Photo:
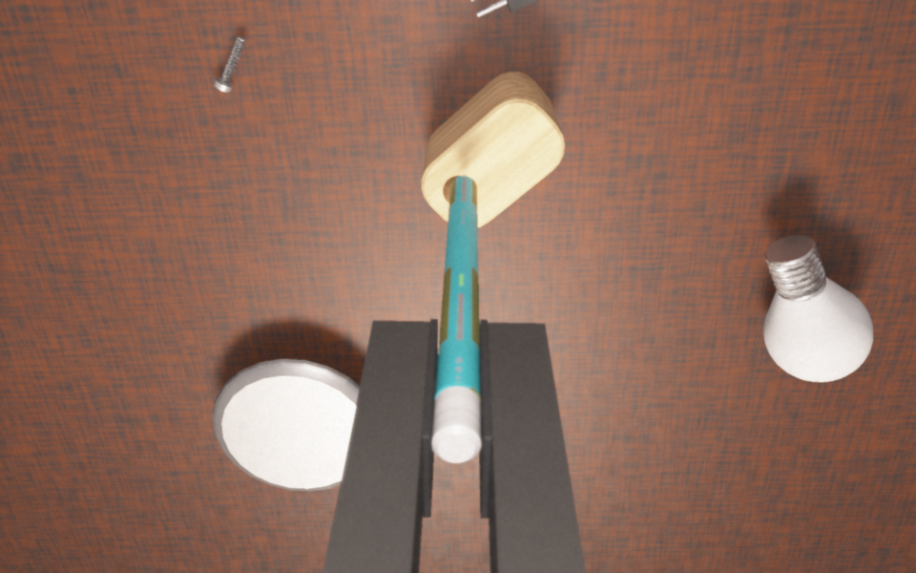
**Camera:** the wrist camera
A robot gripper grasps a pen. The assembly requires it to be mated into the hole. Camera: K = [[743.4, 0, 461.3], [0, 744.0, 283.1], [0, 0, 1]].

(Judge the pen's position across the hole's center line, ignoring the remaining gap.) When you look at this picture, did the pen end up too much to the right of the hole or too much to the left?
right

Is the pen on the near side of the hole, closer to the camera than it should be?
Yes
